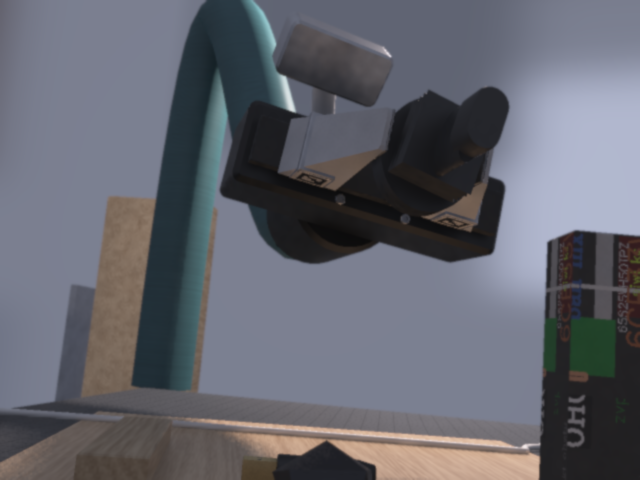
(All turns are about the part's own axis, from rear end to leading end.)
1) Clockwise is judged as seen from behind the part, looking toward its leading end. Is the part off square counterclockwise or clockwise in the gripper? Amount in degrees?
8° counterclockwise

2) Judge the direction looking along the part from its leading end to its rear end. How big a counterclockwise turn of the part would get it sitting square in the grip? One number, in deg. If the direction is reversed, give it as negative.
8

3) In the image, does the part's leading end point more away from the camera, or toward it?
toward

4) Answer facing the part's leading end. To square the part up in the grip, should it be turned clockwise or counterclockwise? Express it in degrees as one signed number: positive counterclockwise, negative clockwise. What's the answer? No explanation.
8

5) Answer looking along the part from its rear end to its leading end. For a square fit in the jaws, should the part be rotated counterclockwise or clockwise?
clockwise
